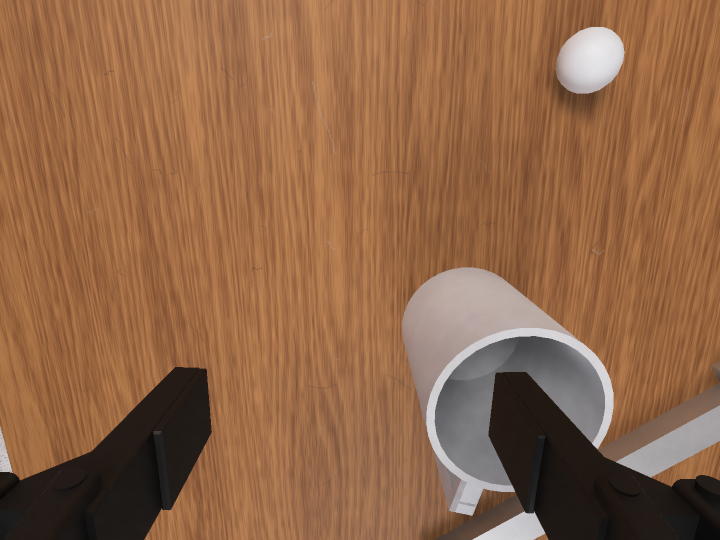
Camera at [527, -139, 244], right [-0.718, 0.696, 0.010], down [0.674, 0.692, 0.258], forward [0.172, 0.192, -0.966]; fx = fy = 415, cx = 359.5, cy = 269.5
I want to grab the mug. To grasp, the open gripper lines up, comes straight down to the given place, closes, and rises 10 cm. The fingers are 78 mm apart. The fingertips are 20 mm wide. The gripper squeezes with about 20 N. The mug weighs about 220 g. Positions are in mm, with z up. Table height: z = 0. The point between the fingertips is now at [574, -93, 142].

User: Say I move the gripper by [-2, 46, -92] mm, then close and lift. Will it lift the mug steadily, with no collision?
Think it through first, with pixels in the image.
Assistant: Open fingertips: [342, 354] and [494, 356]
Their height above the table: 50 mm
Way in: clear.
The fingers overlap it by 43 mm from their tips.
Width at the pads: 6 mm
Once gripped, the pads press on it head-on.
Weight: about 220 g
Center of mass: [478, 365], 36 mm horizontally from the middle of where it's gripped
The pads can hold that.
Answer: Yes.

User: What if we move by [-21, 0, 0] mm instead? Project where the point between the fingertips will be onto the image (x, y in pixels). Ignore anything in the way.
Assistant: [407, 353]

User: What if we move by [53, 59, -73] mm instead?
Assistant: [359, 460]
